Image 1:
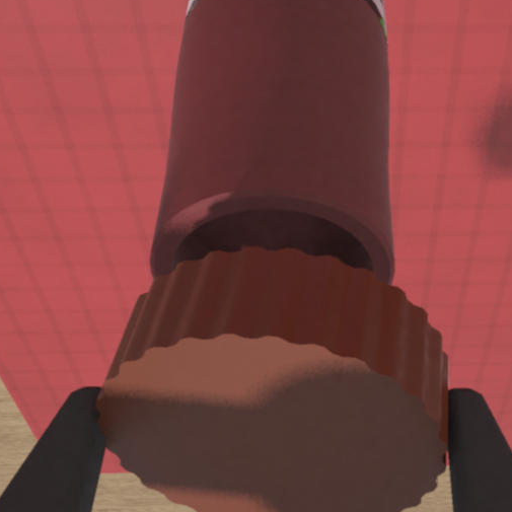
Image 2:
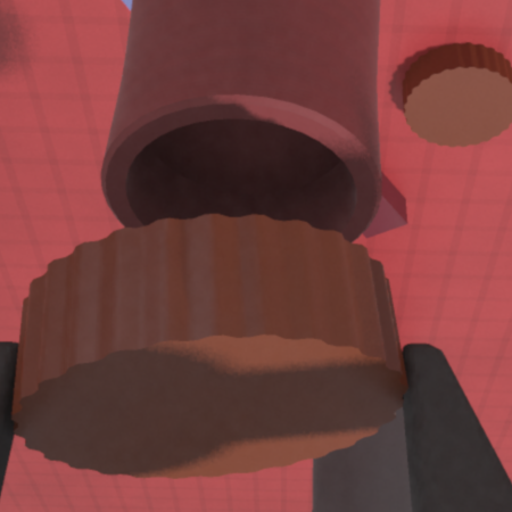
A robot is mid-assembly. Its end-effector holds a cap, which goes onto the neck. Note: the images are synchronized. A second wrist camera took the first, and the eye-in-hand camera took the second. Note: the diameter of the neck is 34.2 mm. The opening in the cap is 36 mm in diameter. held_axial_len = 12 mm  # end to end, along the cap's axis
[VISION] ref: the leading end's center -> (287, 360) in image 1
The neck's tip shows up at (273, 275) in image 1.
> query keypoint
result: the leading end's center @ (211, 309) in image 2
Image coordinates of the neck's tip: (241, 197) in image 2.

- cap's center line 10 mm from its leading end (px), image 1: (274, 430)
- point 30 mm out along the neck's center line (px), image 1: (262, 486)
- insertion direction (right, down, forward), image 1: [-0.03, -0.72, 0.69]
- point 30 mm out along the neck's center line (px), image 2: (221, 437)
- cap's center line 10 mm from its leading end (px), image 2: (214, 397)
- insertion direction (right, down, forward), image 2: [0.01, -0.73, 0.69]
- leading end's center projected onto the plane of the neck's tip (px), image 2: (221, 205)
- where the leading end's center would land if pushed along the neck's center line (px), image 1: (291, 268)

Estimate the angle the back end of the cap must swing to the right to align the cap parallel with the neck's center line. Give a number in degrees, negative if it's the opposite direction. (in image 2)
-8

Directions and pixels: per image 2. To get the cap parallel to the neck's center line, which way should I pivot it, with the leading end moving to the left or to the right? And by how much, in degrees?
8 deg right

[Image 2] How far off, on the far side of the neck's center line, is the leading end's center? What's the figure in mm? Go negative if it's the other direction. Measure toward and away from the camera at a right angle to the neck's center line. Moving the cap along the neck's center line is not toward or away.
2

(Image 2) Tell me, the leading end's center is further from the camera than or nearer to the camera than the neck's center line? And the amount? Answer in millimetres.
2 mm further

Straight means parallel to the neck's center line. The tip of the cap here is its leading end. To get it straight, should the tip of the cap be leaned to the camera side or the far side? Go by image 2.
Lean it 5° to the far side.

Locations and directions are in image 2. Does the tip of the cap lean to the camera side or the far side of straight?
It leans to the camera side, by 5°.

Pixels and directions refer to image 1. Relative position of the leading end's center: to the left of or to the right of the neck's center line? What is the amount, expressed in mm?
2 mm right
